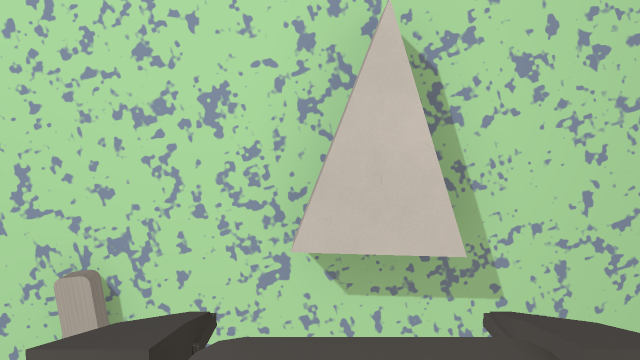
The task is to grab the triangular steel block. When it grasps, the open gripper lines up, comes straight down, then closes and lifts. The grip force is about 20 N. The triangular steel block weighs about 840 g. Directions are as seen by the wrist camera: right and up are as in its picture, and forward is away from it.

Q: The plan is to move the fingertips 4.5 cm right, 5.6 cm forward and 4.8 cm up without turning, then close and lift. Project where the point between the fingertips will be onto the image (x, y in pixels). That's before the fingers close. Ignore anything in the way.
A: [441, 174]

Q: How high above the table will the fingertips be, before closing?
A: 1.3 cm

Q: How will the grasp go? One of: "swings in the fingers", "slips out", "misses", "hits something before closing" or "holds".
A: hits something before closing
